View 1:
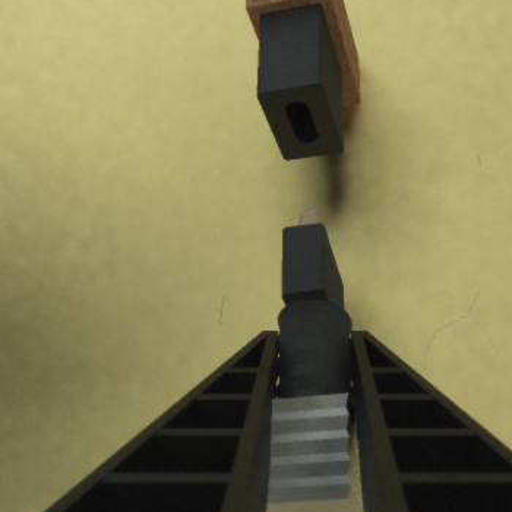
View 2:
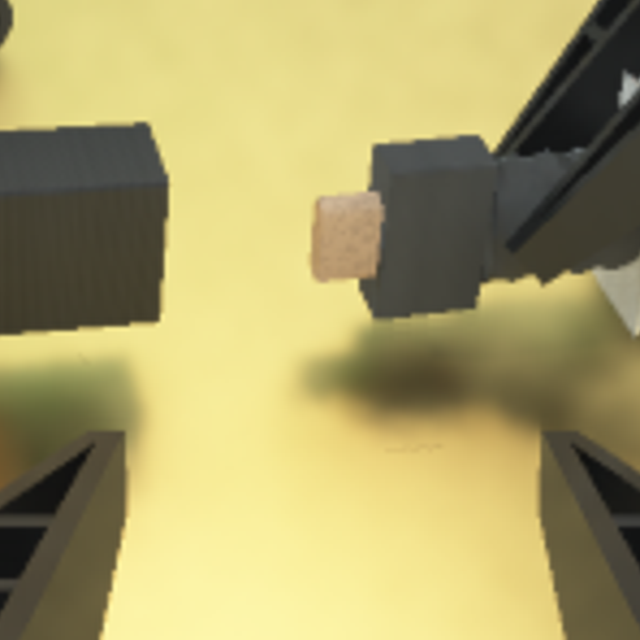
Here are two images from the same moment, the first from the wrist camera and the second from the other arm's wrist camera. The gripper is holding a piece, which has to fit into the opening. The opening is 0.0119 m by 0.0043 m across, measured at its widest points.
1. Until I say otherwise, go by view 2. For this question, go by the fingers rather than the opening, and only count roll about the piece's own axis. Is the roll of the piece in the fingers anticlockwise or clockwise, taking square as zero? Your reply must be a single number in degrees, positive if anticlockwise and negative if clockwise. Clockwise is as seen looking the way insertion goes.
+11
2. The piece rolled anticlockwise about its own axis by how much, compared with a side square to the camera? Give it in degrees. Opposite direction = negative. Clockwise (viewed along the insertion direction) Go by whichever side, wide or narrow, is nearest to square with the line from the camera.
+36
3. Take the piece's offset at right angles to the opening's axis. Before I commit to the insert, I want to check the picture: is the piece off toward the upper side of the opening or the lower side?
It's off toward the lower side in the picture.
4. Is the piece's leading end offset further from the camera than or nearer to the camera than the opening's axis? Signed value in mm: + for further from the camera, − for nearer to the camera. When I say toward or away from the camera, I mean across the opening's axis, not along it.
+4.0
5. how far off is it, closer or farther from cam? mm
farther, 4.0 mm
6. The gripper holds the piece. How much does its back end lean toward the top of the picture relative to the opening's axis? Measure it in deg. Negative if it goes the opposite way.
+2
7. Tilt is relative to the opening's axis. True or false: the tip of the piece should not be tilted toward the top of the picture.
False
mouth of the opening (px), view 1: (302, 124)
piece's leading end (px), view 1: (314, 226)
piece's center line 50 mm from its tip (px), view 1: (316, 492)
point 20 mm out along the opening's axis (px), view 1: (301, 212)
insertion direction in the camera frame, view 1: [0.00, -0.89, 0.46]
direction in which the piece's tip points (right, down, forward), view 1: [-0.01, -0.87, 0.49]
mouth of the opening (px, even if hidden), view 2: (153, 223)
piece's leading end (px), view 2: (316, 240)
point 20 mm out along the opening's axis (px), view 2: (323, 211)
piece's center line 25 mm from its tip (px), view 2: (513, 219)
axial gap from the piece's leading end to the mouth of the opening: 20.0 mm
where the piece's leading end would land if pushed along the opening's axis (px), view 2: (149, 252)
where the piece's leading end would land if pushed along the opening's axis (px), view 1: (314, 140)
